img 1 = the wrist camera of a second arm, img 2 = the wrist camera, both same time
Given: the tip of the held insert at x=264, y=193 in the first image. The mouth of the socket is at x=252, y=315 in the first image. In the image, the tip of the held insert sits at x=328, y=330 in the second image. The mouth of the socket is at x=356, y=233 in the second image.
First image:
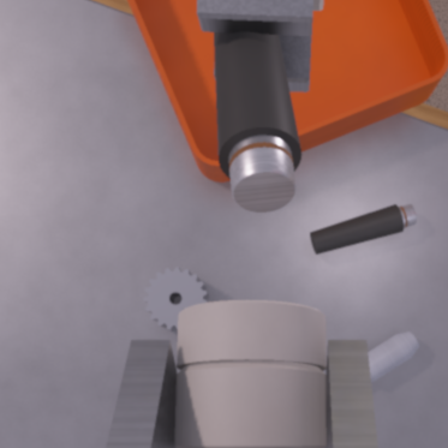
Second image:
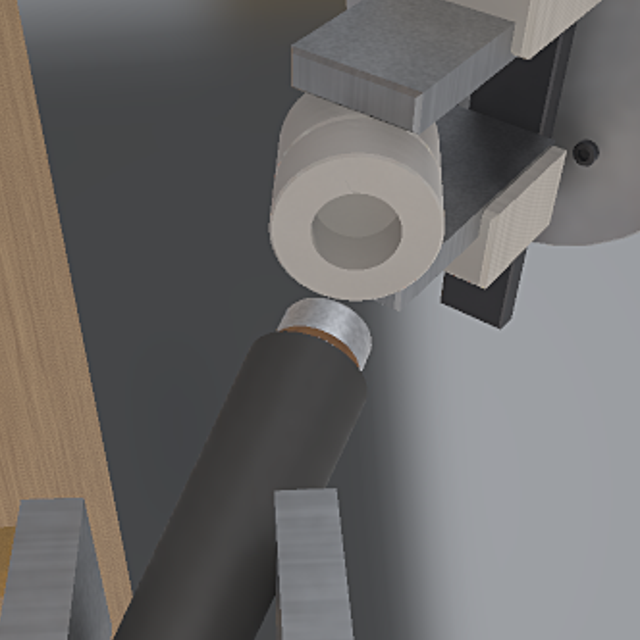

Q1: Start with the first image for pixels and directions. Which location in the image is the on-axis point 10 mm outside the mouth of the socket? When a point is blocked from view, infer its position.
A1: x=253, y=261

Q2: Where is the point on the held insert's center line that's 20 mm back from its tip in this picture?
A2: x=255, y=114

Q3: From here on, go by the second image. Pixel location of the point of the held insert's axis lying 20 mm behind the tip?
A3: x=274, y=445

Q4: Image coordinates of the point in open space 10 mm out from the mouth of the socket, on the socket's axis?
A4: x=355, y=275

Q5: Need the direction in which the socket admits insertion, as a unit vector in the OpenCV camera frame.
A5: [0.06, -0.76, 0.64]

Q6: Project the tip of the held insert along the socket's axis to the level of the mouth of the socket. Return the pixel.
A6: x=334, y=222

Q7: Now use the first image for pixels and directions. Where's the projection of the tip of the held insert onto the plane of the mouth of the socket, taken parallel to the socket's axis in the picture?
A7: x=263, y=319

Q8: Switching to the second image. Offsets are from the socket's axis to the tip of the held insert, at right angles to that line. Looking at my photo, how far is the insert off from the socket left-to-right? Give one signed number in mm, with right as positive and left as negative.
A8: -3.3 mm

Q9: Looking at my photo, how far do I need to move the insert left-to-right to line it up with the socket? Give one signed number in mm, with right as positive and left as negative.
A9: +3.3 mm

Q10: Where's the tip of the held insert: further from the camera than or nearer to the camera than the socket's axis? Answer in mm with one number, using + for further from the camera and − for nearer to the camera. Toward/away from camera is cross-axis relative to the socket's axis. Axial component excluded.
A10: -1.8

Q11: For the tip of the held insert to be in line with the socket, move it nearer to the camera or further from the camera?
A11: Further

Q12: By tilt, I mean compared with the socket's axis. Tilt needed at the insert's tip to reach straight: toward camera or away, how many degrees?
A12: Away, 6.6°

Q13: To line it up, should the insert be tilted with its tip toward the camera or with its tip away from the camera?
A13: Tilt it 6.6° with its tip away from the camera.

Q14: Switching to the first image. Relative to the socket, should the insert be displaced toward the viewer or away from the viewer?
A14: Toward the viewer

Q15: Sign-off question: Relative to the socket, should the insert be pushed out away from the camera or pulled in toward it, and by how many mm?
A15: In toward the camera, 3.2 mm
